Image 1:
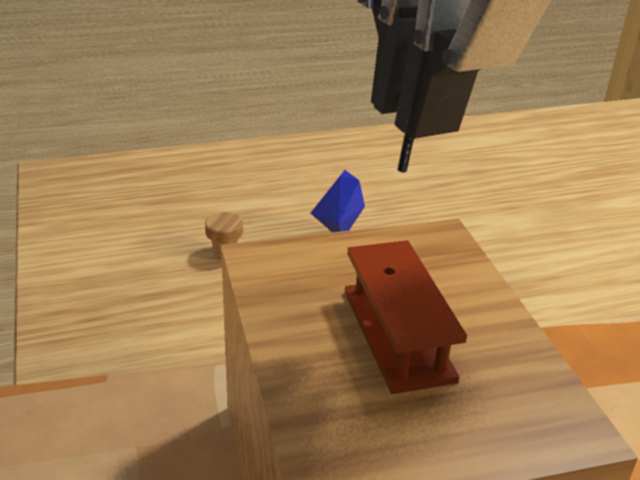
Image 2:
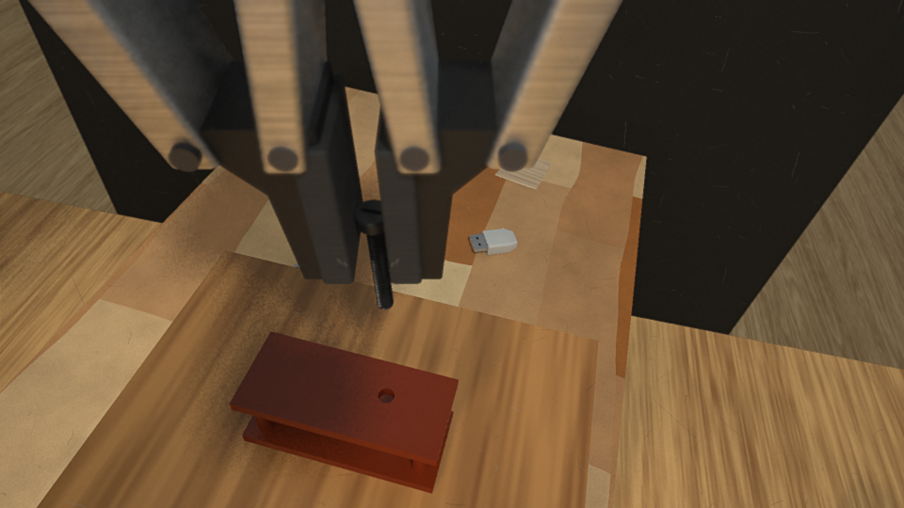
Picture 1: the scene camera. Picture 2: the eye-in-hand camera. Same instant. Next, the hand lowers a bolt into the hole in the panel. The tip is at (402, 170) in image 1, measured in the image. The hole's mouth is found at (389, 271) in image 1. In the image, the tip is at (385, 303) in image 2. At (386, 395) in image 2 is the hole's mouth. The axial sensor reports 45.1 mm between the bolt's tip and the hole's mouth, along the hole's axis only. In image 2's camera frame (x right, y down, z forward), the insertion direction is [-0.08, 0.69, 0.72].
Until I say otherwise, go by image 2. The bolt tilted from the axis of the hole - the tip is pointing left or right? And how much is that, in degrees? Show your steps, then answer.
Tip at (385, 303)
30 mm back along its center line: (373, 216)
If it were straight, that would be at (385, 211)
The difference has a component of 11.9 px left
At about 4.99 px/mm, that's 11.9 / 4.99 = 2.4 mm
Its top leans asin(2.4 / 30) = 5° that way, so its tip points right
So: 5 deg right

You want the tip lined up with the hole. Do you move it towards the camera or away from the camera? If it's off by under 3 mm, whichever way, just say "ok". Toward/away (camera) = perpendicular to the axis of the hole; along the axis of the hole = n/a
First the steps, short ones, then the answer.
Image 2: tip at (385, 303), hole at (386, 395)
Image 1: tip at (402, 170), hole at (389, 271)
Let g be the gap along the axis, d the offset away from image 2's camera, and s the offset to the right in image 2
s ≈ 0.0 mm
In image 2 it looks 21.5 mm out along the axis: 0.49 g + 0.87 d = 21.5
In image 1 it looks 36.9 mm out along the axis: 0.81 g - 0.38 d + 0.44 s = 36.9
Solving: g = 45.2 mm, d = -0.7 mm
So: ok

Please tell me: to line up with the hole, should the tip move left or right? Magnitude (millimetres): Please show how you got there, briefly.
Tip at (385, 303), hole at (386, 395)
Gap along the axis ≈ 45.1 mm
Pushed straight in, it lands at (386, 398)
Its miss has a component of 0.2 px left
Scale that way ≈ 3.39 px/mm
Offset = 0.2 / 3.39 = 0.1 mm
So: 0.1 mm right

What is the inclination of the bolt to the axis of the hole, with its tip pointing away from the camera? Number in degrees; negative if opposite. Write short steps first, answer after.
Tip at (385, 303)
30 mm back along its center line: (373, 216)
If it were straight, that would be at (385, 211)
The difference has a component of 4.6 px towards the camera
At about 3.38 px/mm, that's 4.6 / 3.38 = 1.4 mm
Its top leans asin(1.4 / 30) = 3° that way, so its tip points away from the camera
So: 3
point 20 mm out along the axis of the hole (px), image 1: (393, 228)
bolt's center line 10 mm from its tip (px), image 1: (407, 146)
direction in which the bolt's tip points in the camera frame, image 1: [-0.12, 0.80, 0.59]
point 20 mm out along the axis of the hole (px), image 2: (386, 358)
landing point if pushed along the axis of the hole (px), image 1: (390, 270)
